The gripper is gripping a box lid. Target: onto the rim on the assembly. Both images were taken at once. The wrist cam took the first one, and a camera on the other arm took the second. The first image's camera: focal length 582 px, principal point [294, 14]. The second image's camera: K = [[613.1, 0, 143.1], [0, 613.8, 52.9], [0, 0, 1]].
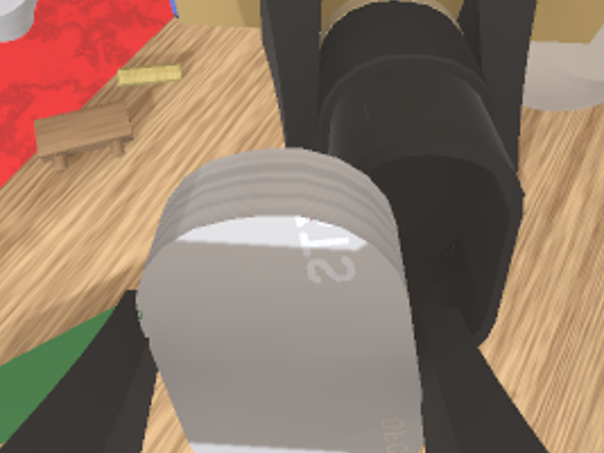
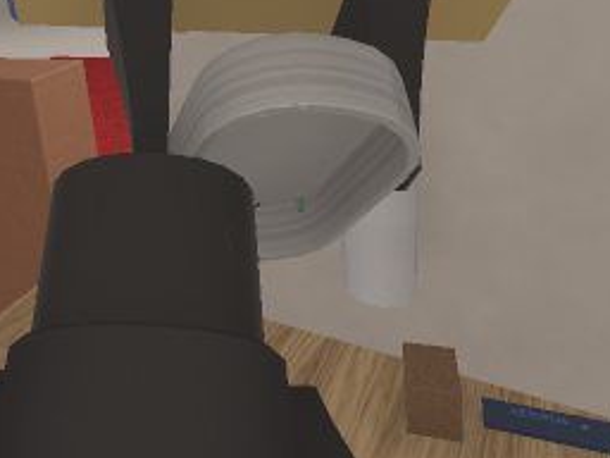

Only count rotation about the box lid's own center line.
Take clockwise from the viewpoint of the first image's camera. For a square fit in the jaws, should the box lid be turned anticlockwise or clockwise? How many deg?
12.3° clockwise

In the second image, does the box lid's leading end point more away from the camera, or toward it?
Toward
